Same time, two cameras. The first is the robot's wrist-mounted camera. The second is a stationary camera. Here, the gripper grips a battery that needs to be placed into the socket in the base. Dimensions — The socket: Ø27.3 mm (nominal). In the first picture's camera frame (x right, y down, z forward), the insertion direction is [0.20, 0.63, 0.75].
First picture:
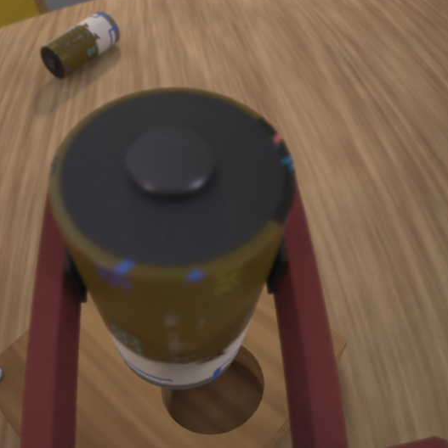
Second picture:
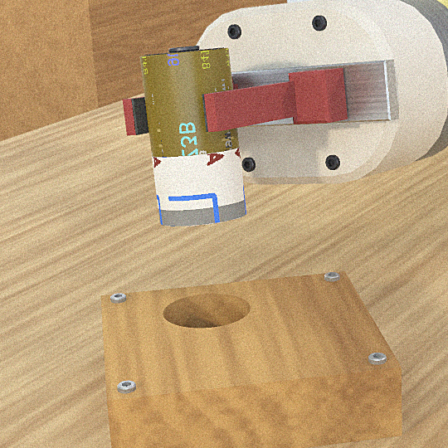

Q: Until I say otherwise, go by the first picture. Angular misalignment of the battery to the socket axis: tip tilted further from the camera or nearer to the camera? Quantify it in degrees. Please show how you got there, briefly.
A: If it were straight, the battery would be seen about 27° from end-on
It's seen about 19° from end-on
Its rear end leans 27 - 19 = 8° nearer to the camera, so its tip points further from the camera
Answer: 8° further
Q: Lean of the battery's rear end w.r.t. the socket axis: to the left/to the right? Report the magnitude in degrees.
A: 7° right
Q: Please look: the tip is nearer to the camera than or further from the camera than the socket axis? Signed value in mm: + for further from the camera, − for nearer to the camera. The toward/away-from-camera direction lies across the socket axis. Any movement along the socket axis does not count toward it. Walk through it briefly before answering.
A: The first picture: tip at [178, 327], socket at [212, 384]
The second picture: tip at [203, 219], socket at [206, 310]
Let g be the gap along the axis, d the offset away from the first picture's camera, and s the offset to the right in the first picture
s ≈ -2.6 mm
In the first picture it looks 13.3 mm out along the axis: 0.31 g + 0.95 d + 0.03 s = 13.3
In the second picture it looks 27.2 mm out along the axis: 0.92 g - 0.36 d + 0.16 s = 27.2
Solving: g = 31.5 mm, d = 3.8 mm
Answer: 3.8
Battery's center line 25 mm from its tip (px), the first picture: [176, 273]
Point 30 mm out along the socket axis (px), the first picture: [197, 341]
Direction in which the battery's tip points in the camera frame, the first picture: [0.05, 0.55, 0.83]
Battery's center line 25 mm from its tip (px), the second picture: [194, 136]
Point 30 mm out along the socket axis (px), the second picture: [200, 219]
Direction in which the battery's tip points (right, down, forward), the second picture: [0.09, 0.98, 0.17]
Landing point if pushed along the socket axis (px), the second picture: [210, 315]
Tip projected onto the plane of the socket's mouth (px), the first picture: [198, 376]
